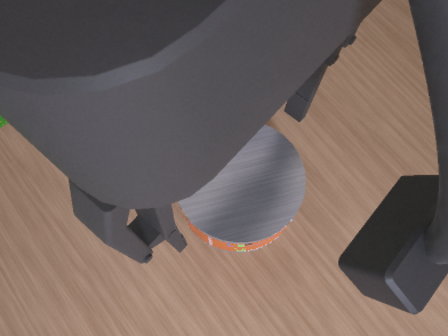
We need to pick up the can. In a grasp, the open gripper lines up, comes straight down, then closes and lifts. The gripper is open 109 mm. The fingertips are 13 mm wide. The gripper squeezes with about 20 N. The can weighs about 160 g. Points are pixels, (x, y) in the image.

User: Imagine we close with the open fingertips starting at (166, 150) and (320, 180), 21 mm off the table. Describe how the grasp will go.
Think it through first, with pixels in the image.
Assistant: Way in: clear.
The fingers overlap it by 14 mm from their tips.
Width at the pads: 82 mm
Once gripped, the pads press on it about 10° from head-on.
Weight: about 160 g
Center of mass: (238, 187), 15 mm horizontally from the middle of where it's gripped
The pads can hold that.
Answer: It's held firmly, and lifts cleanly.
